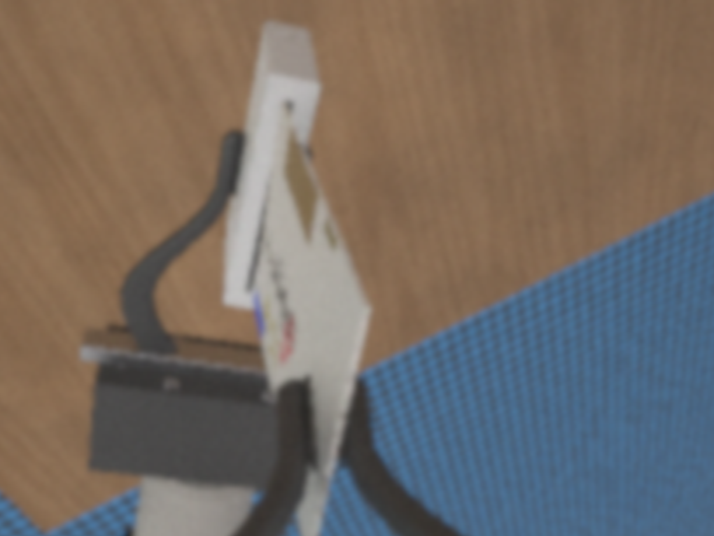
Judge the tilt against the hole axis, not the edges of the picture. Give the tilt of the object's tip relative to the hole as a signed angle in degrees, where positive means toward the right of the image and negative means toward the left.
-6°
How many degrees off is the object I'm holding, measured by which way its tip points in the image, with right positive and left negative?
-6°
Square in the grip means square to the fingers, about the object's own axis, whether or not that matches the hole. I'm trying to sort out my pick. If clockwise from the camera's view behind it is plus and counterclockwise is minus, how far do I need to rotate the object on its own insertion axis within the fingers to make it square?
-14°
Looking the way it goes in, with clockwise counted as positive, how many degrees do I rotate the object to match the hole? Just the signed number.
+4
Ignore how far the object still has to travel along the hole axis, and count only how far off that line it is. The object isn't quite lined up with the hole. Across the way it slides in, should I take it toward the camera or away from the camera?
away
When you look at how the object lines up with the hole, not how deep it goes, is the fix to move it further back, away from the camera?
Yes
